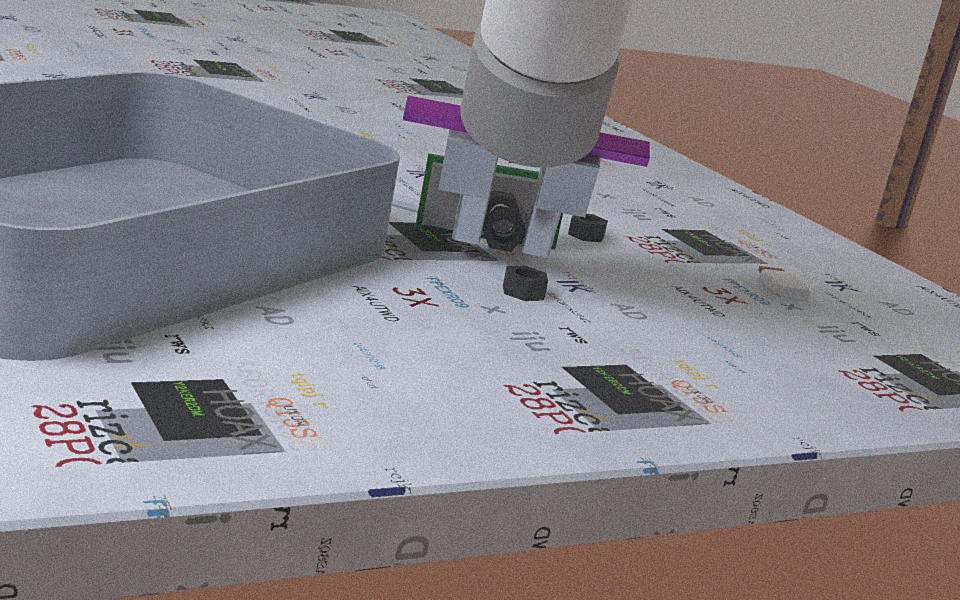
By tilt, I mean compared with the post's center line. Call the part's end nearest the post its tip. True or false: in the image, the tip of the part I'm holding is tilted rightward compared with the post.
True
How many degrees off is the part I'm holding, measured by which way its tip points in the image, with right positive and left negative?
5°
